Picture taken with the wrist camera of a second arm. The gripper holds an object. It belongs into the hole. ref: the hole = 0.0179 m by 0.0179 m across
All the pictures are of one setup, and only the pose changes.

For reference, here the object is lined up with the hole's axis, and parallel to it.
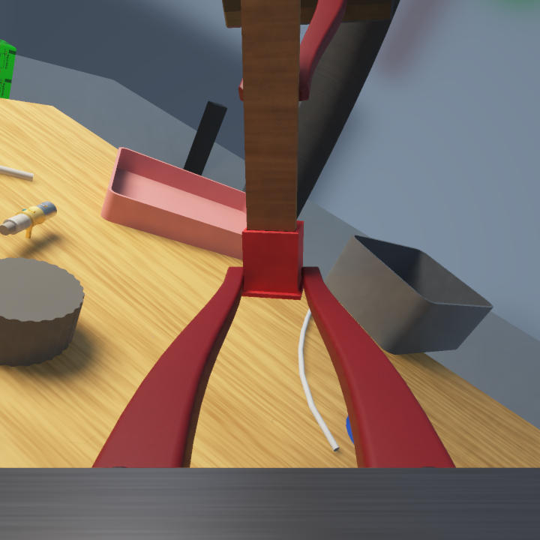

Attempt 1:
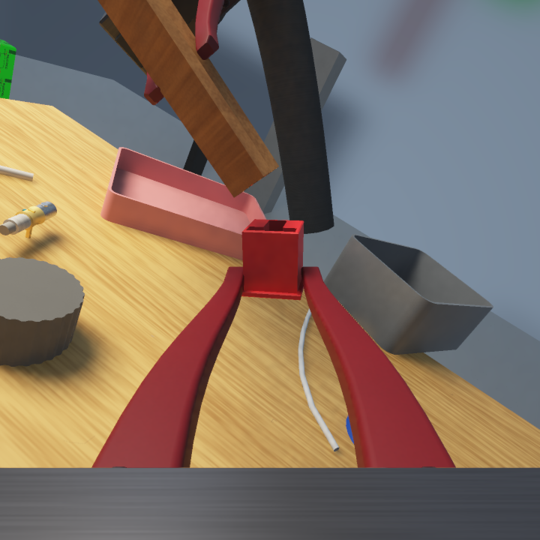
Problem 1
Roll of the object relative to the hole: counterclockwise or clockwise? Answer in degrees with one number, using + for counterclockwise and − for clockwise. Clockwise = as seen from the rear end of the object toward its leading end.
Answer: -27.0

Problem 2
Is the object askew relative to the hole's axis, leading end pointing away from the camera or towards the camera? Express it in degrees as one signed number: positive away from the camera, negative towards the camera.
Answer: -7.2

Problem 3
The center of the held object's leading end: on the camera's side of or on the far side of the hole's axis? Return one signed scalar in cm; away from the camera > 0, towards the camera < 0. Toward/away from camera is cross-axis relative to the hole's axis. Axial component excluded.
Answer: 0.3

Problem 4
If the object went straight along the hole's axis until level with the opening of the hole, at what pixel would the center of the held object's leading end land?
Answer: (261, 223)

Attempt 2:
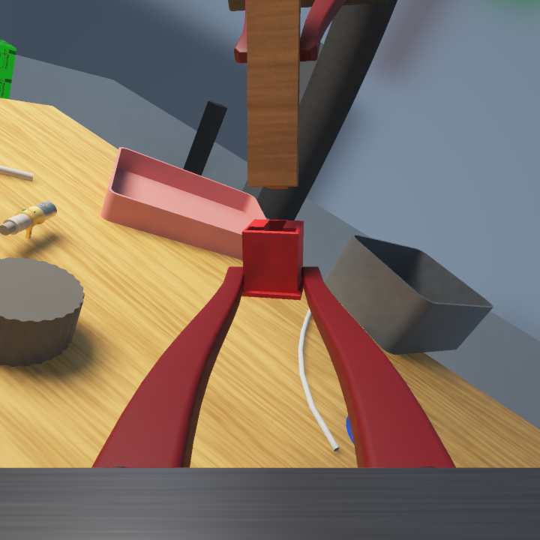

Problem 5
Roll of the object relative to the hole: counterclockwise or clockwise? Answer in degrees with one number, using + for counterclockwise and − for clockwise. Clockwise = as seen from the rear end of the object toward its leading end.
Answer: 0.0

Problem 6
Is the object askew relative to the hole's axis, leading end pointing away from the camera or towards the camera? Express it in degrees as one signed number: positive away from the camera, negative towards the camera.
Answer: -11.4

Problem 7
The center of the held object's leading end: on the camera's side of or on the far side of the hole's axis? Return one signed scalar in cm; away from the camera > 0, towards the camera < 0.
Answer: 0.3

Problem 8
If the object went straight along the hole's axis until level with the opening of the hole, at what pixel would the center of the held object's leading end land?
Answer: (275, 223)

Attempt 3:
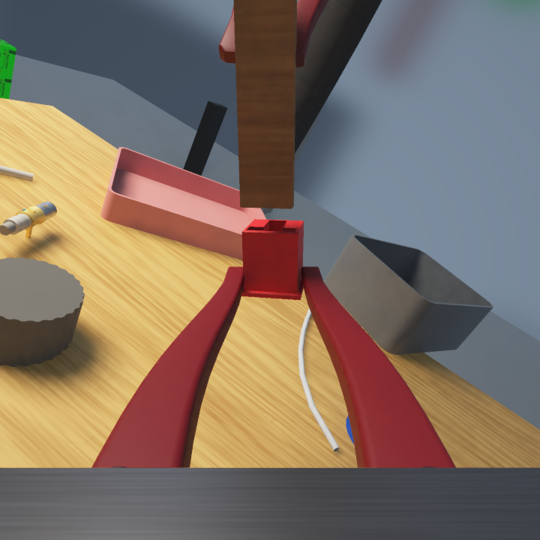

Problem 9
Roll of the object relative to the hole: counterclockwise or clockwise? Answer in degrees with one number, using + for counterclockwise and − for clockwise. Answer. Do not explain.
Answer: 0.0

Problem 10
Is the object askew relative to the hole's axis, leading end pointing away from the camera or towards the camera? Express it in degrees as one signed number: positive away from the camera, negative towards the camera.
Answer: 0.4

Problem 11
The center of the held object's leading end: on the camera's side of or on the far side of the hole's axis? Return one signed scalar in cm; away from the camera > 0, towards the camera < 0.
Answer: -0.7

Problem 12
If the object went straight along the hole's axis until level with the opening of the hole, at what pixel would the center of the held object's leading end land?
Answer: (270, 230)

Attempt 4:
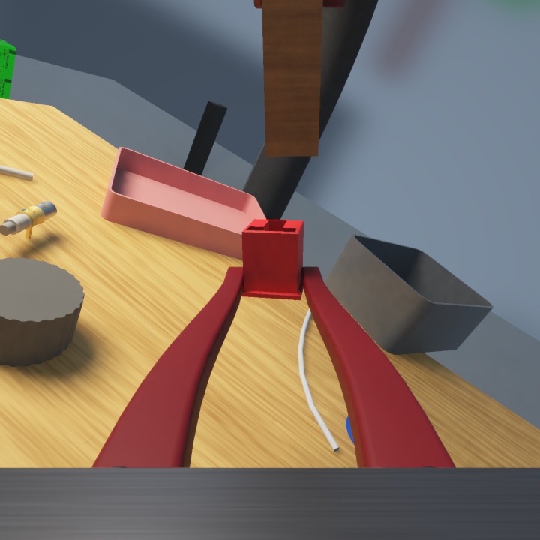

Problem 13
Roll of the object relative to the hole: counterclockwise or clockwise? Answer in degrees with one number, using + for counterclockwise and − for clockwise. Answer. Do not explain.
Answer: 5.7

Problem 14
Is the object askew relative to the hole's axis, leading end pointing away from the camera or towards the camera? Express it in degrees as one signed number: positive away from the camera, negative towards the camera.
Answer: 6.0

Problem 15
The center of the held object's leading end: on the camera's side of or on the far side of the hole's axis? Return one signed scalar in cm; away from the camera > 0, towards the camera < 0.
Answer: 0.0

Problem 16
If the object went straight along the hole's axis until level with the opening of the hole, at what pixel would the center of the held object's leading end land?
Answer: (291, 225)

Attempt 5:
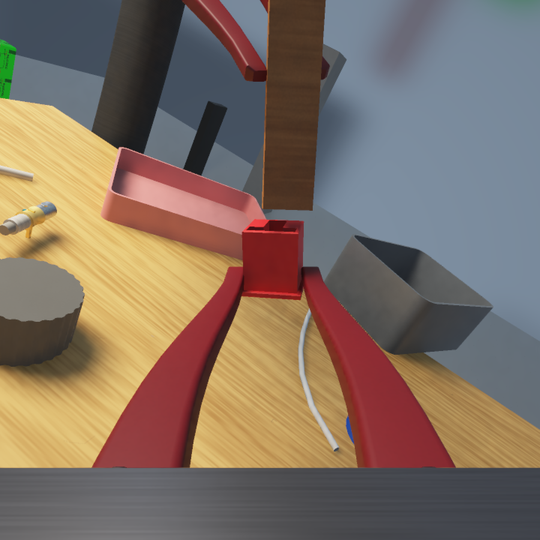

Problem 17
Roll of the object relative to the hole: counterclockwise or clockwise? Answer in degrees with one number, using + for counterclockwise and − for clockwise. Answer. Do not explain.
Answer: 15.8

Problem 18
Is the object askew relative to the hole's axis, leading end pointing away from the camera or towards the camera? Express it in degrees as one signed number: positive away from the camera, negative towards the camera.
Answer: -6.6

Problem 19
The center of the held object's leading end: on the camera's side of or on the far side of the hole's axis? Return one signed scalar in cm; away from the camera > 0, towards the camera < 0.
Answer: -0.1

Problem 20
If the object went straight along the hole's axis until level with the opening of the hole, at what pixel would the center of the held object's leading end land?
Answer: (284, 226)

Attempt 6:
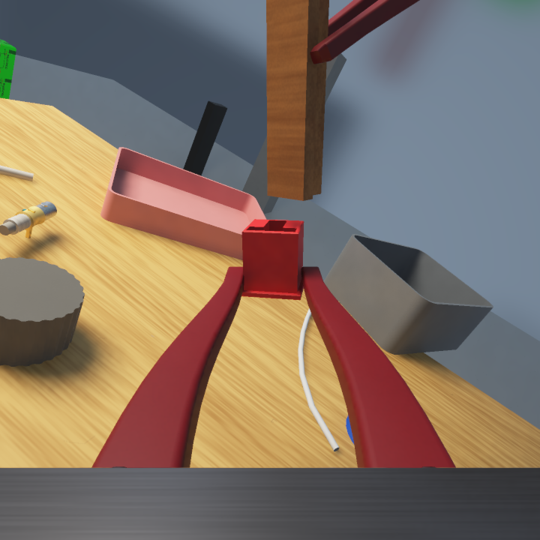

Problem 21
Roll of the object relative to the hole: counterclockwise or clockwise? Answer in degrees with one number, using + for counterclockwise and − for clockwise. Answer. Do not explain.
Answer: -33.7

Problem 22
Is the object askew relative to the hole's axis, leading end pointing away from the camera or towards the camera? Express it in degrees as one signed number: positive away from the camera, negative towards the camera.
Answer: 0.0

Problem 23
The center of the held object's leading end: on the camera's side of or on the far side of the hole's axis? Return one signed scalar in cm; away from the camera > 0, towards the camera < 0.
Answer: 0.4

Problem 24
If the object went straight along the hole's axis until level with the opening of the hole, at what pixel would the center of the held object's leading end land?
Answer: (299, 223)
